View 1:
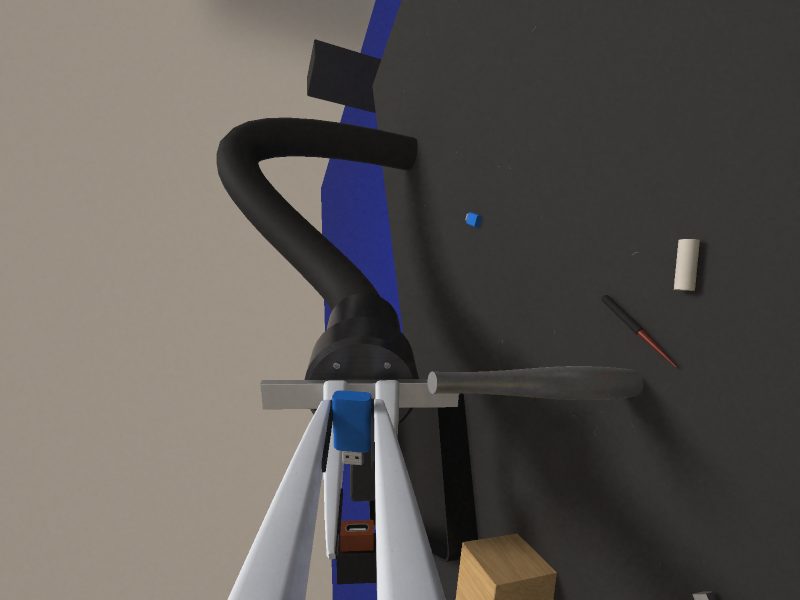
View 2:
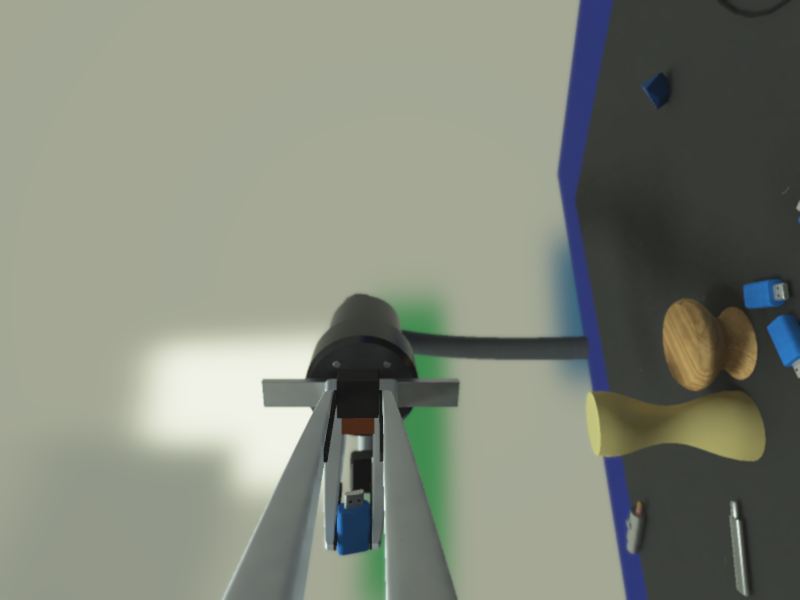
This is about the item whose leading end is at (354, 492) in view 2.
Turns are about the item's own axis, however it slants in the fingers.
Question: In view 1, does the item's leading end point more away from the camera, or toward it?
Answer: away
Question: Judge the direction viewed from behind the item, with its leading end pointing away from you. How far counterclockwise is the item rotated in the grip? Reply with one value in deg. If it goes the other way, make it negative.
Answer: -12
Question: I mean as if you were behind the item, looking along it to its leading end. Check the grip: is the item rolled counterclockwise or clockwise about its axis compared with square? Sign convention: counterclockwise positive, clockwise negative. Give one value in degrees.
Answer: -12
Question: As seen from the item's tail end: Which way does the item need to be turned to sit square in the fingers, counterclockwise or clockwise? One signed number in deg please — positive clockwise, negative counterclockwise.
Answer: -12
